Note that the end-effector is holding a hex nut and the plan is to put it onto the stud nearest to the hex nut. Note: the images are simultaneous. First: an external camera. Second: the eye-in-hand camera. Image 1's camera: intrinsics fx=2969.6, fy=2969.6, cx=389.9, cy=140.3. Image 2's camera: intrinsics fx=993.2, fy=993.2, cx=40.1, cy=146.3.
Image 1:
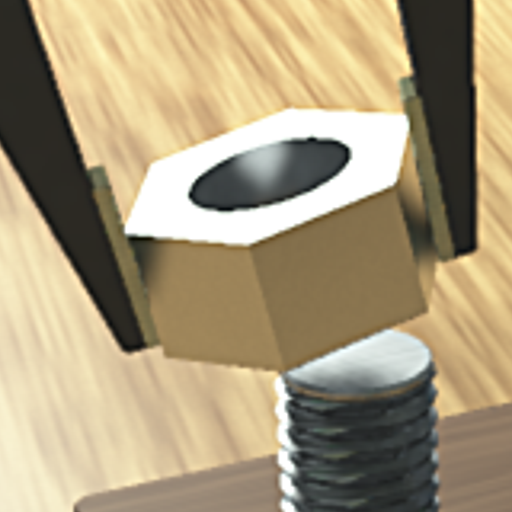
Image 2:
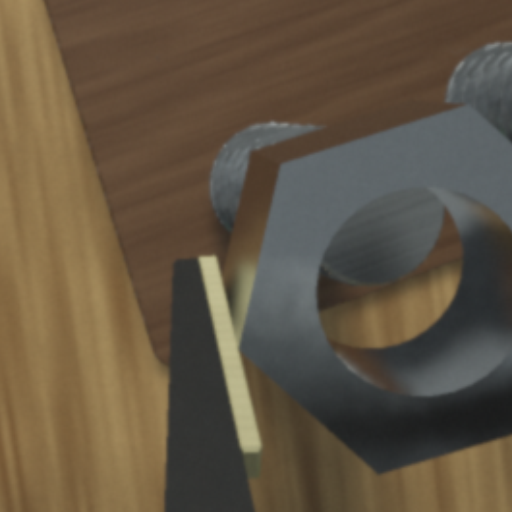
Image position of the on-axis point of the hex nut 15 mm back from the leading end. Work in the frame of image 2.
(407, 282)
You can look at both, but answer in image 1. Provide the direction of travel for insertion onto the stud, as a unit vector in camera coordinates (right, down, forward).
[0.03, 0.93, 0.35]
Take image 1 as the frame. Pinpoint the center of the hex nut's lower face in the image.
(305, 300)
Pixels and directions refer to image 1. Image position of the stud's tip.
(355, 357)
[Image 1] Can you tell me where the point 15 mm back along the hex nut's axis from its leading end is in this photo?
(279, 207)
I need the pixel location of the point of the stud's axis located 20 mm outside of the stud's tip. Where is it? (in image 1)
(351, 231)
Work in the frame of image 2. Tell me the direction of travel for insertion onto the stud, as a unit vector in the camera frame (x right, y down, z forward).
[-0.18, -0.06, 0.98]
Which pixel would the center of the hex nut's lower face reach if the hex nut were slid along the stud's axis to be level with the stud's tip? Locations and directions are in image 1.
(309, 375)
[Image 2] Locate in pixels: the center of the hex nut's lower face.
(371, 259)
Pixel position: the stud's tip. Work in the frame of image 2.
(376, 210)
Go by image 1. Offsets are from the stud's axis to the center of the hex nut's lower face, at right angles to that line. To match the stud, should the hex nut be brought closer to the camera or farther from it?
Farther
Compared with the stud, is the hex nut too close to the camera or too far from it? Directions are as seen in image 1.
Too close
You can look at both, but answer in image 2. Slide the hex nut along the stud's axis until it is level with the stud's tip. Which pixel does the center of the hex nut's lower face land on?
(330, 245)
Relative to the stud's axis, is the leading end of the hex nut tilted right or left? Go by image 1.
Right
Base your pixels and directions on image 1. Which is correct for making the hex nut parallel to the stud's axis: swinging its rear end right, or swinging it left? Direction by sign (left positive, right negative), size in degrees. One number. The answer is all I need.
-12
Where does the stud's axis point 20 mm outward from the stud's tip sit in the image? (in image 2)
(455, 229)
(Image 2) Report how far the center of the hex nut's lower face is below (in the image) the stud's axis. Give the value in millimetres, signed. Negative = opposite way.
6.9
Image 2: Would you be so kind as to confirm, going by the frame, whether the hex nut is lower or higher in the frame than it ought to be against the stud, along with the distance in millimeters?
Lower, 6.9 mm
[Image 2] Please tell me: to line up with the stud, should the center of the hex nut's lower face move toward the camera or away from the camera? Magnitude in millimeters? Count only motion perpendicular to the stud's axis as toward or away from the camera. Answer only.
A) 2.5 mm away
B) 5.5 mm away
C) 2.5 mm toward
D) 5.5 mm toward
B
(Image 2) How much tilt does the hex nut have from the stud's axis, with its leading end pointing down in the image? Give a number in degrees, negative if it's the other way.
-4
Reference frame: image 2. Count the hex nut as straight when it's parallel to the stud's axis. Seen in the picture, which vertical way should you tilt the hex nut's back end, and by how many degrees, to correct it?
Up, 4°
